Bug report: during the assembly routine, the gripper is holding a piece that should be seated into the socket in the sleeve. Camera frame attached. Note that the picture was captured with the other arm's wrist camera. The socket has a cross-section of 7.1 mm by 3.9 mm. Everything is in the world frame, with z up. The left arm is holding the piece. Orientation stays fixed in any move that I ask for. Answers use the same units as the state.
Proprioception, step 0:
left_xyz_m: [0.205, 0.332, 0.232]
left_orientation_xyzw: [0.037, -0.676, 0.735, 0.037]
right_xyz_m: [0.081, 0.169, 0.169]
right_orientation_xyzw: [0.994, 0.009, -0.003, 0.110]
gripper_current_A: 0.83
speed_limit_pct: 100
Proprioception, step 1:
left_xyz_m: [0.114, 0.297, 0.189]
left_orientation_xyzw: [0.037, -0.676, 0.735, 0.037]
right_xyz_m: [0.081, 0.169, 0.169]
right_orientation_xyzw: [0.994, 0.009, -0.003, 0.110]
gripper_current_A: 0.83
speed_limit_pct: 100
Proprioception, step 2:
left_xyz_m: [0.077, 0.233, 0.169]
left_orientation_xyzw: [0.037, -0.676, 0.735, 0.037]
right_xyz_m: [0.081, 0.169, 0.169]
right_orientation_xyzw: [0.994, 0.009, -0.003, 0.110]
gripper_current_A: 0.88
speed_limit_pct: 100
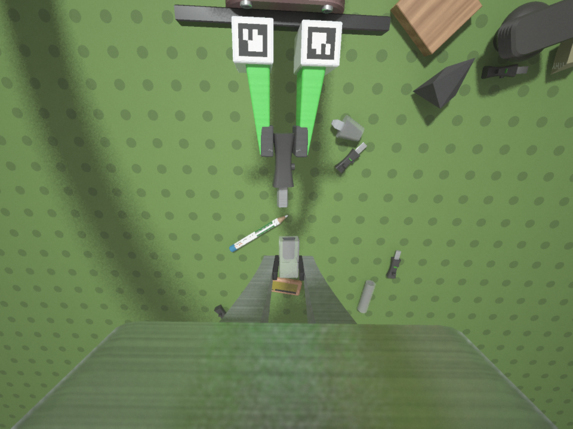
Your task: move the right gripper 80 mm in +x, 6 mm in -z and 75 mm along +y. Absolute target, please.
[0.161, 0.244, 0.163]

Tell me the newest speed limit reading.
100%
